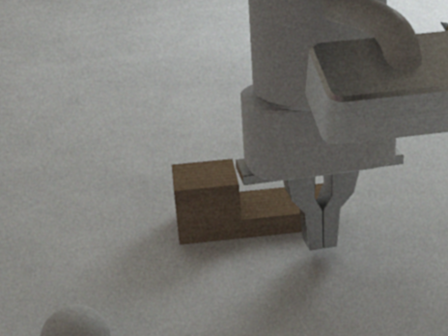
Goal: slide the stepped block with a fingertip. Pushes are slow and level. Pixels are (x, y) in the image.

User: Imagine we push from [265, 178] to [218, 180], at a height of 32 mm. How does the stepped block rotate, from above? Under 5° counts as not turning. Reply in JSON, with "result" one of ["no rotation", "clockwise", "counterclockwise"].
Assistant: {"result": "no rotation"}

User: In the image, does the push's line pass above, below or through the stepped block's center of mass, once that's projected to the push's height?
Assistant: Through it

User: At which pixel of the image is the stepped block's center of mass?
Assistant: [234, 204]

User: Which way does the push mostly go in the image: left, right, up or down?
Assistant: left
